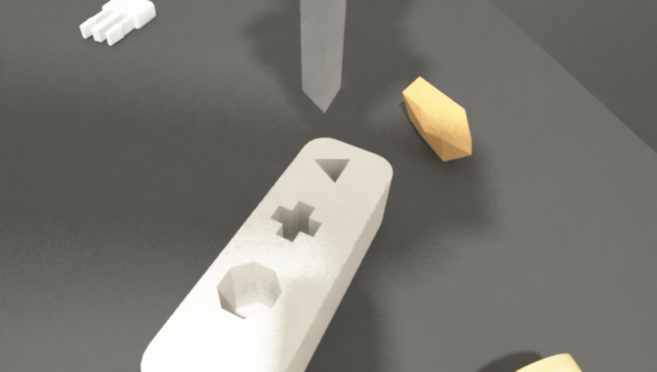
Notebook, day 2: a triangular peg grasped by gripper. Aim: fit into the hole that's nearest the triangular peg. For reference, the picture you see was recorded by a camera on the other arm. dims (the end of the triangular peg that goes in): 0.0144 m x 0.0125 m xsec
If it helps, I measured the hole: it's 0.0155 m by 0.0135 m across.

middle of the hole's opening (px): [333, 166]
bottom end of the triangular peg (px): [322, 96]
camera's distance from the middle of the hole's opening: 19.1 cm
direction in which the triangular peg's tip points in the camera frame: [-0.02, 0.59, 0.81]
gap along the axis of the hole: 28.5 mm
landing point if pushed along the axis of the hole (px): [318, 152]
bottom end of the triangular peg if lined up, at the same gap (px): [338, 110]
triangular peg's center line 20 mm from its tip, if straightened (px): [325, 48]
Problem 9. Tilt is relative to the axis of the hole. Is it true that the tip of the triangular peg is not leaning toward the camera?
Yes
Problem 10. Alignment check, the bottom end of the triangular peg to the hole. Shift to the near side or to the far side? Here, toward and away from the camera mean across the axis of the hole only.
near side
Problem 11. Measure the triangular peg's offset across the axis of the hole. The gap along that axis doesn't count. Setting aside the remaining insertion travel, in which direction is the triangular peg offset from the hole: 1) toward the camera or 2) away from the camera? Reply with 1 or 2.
2
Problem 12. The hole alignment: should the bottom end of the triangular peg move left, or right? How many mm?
6.3 mm right
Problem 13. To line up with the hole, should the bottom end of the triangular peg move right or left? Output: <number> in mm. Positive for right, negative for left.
+6.3
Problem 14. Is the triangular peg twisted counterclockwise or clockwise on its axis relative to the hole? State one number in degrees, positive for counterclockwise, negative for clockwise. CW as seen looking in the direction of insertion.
+2
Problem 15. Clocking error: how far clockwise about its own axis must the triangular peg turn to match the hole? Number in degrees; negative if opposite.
+2
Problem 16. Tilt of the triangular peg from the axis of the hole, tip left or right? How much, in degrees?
1° right
